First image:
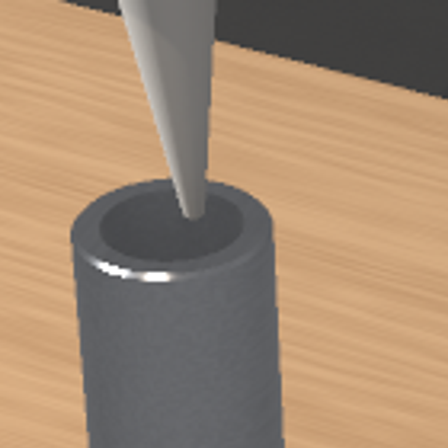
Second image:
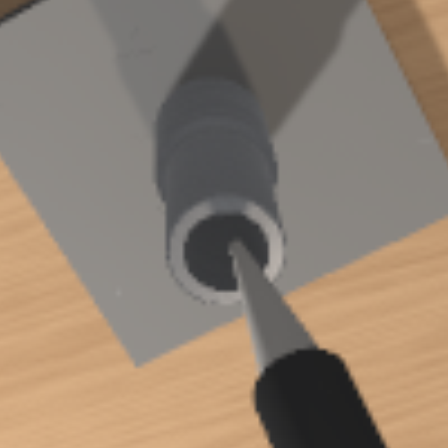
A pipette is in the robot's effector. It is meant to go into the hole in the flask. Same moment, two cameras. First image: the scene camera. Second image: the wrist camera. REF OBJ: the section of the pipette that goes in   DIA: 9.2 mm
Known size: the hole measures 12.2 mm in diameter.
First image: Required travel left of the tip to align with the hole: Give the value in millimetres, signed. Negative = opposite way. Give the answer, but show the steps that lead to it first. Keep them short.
Tip at (193,210), hole at (171,225)
Gap along the axis ≈ 1.3 mm
Pushed straight in, it lands at (194,224)
Its miss has a component of 22.9 px right
Scale that way ≈ 12.04 px/mm
Offset = 22.9 / 12.04 = 1.9 mm
So: +1.9

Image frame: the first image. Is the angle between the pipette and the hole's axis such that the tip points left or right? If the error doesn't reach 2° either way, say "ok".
right

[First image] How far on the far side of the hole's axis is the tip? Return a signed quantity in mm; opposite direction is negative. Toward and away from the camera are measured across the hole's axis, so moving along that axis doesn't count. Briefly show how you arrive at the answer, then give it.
The first image: tip at (193,210), hole at (171,225)
The second image: tip at (236,246), hole at (226,252)
Let g be the gap along the axis, d the offset away from the first image's camera, and s the offset to the right in the first image
s ≈ 1.9 mm
In the first image it looks 1.0 mm out along the axis: 0.87 g + 0.49 d = 1.0
In the second image it looks -0.7 mm out along the axis: 0.38 g - 0.64 d - 0.67 s = -0.7
Solving: g = 1.2 mm, d = -0.2 mm
So: -0.2

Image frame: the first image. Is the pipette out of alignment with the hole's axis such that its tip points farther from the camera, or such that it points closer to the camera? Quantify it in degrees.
farther, 17°
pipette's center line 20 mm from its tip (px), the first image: (171,32)
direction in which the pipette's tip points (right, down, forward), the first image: [0.04, 0.57, 0.82]
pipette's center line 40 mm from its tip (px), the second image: (322,434)
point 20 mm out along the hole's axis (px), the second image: (234,311)
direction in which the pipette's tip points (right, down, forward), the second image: [-0.20, -0.71, 0.68]
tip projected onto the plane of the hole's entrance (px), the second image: (235,242)

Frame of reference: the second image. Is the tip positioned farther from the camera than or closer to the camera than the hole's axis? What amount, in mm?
closer, 1.3 mm

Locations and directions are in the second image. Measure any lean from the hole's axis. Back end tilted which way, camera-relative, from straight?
Away from the camera.
